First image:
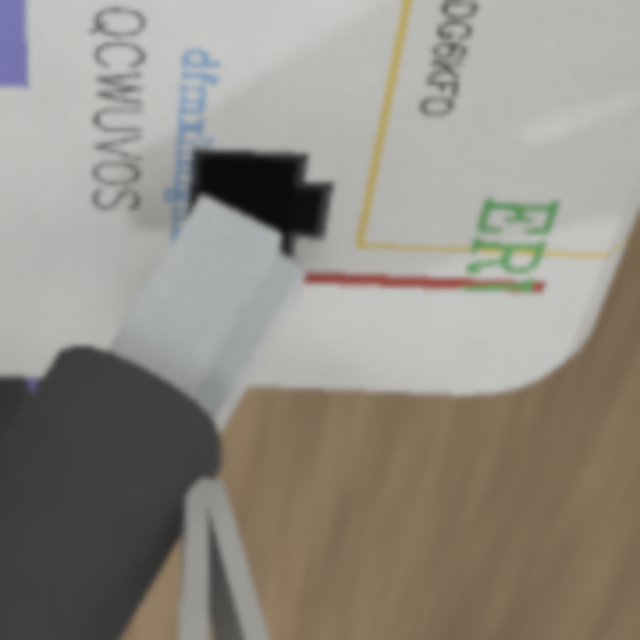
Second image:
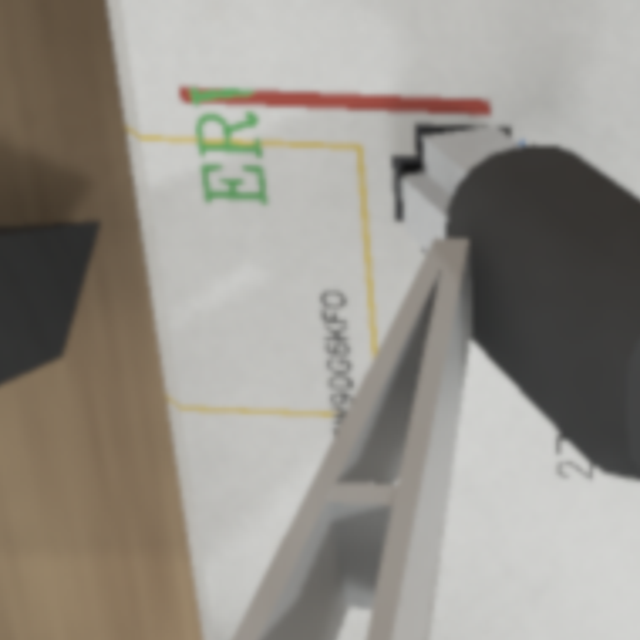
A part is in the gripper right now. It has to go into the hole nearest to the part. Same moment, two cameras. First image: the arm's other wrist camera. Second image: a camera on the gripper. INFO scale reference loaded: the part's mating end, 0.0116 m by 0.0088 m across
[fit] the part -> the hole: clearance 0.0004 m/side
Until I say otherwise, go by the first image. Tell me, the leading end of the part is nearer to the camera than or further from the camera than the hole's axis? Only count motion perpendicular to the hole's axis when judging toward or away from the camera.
Further
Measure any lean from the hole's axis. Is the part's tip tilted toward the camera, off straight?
Yes.
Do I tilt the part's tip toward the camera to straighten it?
No.
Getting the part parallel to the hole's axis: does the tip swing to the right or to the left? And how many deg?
Left, 28°
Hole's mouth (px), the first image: [244, 207]
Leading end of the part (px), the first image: [241, 246]
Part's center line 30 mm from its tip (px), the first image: [41, 576]
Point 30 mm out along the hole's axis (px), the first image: [241, 553]
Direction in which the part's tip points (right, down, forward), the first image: [0.50, -0.82, 0.27]
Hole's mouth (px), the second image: [465, 191]
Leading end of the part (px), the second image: [462, 193]
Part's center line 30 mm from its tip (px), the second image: [598, 310]
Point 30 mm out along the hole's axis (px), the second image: [413, 393]
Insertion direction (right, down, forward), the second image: [0.02, -0.53, 0.85]
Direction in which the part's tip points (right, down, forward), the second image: [-0.45, -0.31, 0.84]
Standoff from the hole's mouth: 2.7 mm
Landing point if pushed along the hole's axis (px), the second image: [466, 177]
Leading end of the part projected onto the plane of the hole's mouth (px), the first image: [241, 219]
